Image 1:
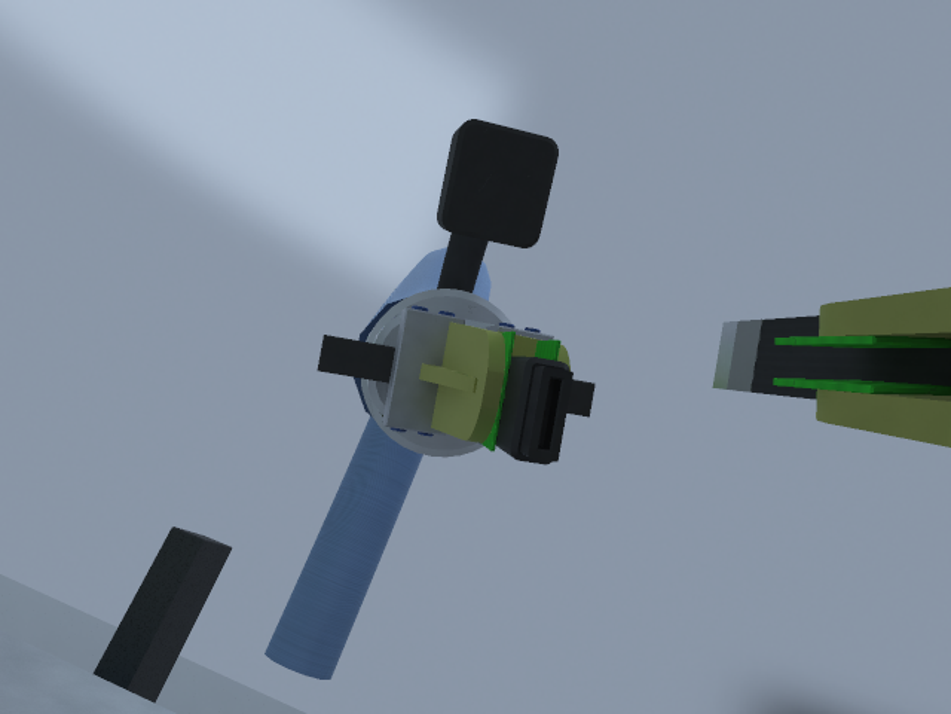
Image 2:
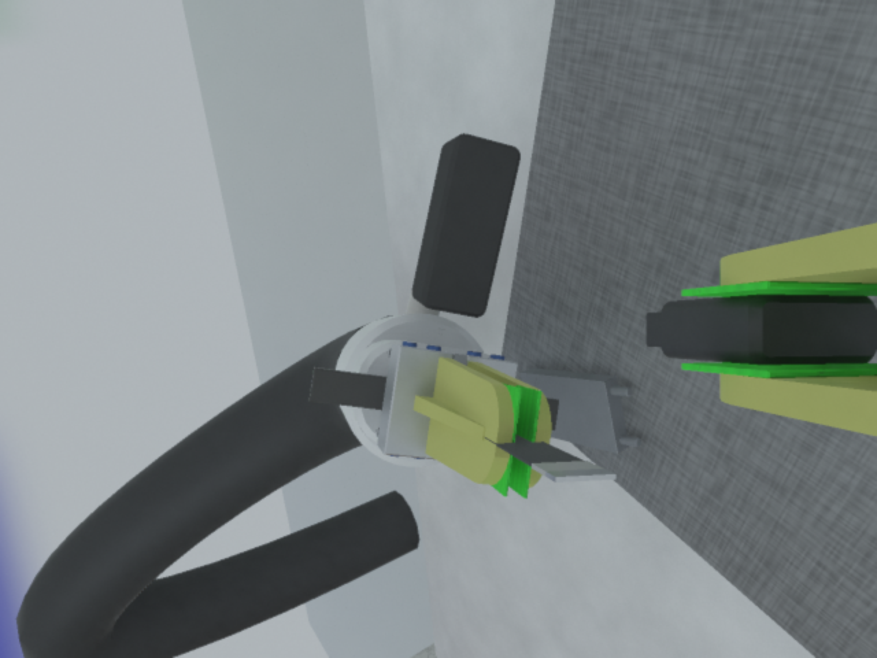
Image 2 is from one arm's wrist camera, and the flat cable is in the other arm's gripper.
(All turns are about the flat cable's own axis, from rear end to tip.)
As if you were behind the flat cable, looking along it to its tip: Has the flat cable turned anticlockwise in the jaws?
no

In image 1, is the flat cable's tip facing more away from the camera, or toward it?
away

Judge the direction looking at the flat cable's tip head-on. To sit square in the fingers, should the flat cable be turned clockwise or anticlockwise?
clockwise

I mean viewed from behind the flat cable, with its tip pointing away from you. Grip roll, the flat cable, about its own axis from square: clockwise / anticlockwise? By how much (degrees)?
8 degrees clockwise
